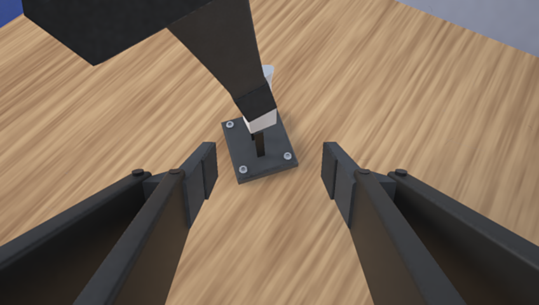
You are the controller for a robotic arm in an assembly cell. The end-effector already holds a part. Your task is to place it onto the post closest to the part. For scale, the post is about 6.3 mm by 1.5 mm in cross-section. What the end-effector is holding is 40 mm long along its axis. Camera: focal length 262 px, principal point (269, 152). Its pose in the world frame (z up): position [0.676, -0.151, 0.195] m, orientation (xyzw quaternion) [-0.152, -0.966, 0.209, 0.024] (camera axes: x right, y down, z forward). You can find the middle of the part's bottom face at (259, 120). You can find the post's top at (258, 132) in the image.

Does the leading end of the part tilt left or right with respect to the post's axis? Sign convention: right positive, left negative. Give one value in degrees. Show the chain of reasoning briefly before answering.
Leading end at (259, 120)
10 mm back along its center line: (259, 111)
If it were straight, that would be at (259, 111)
The difference has a component of 0.0 px right
At about 1.83 px/mm, that's 0.0 / 1.83 = 0.0 mm
Its rear end leans asin(0.0 / 10) = 0° that way
Final answer: 0
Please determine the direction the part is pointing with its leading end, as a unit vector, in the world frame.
[0.00, 0.00, -1.00]
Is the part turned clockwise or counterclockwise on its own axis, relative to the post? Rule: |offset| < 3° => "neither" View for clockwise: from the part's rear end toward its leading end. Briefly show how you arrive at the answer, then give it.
Across its leading end, its midline runs from (247, 126) to (272, 115)
Matched to the post, that would run from (246, 124) to (273, 117)
So it's rolled about 7° counterclockwise
Final answer: counterclockwise
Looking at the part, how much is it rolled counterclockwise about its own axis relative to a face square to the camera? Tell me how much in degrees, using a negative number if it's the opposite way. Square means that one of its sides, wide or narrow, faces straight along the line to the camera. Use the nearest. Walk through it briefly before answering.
Across its leading end, its midline runs from (247, 126) to (272, 115)
Square to the camera, that would run from (245, 122) to (273, 119)
So it's rolled about 19° counterclockwise
Final answer: 19
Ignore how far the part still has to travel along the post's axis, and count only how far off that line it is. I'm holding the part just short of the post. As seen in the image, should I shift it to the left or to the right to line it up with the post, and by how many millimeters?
To the left, 1.6 mm
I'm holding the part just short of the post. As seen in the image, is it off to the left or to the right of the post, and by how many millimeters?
To the right, 1.6 mm
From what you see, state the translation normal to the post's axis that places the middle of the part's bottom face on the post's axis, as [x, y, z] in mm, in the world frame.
[1.2, -2.0, 0.0]
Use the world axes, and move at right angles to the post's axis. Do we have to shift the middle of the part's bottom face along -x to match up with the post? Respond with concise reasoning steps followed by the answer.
Move right ≈ -1.6 mm, along [-0.98, 0.20, 0.00]
Move to the far side ≈ 1.7 mm, along [-0.20, -0.98, 0.00]
x: -1.6 × -0.98 + 1.7 × -0.2 = 1.2 mm
Final answer: no
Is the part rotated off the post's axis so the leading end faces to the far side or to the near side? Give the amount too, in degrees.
0°
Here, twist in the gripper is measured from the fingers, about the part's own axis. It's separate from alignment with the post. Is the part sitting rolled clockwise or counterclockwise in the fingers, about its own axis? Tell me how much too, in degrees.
0°
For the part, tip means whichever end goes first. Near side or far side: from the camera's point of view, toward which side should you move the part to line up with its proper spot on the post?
Far side
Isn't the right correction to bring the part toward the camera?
No
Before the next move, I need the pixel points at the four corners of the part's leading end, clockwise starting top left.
(243, 118), (268, 108), (276, 123), (250, 134)
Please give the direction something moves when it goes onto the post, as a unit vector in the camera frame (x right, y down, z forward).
[0.02, 0.41, 0.91]
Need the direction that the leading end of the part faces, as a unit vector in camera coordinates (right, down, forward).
[0.02, 0.41, 0.91]
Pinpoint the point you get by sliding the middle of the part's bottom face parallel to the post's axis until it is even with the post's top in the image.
(261, 134)
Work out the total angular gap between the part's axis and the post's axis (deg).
0°
